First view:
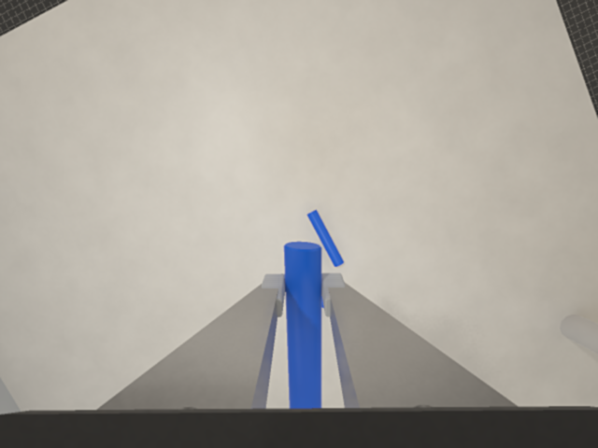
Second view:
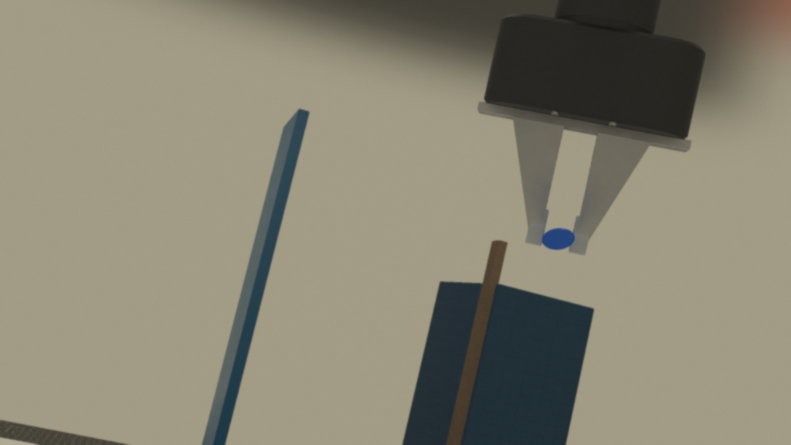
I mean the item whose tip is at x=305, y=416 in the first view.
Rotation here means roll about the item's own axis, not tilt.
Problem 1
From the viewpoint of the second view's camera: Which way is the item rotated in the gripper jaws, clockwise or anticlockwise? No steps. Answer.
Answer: anticlockwise
